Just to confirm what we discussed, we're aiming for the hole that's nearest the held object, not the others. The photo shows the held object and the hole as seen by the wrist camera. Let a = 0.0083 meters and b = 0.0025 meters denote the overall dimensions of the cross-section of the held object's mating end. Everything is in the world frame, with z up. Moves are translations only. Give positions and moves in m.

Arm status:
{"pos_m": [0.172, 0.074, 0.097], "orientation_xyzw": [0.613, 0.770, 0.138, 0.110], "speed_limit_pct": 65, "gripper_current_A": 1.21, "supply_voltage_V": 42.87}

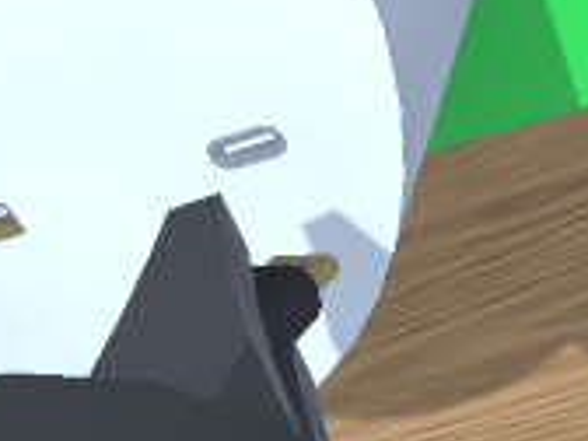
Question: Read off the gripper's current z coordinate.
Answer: 0.097
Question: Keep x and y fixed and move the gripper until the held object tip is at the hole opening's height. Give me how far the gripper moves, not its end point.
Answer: [0.000, 0.000, -0.010]
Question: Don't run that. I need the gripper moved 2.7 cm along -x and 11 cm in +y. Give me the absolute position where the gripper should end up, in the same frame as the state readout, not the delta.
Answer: [0.145, 0.184, 0.097]
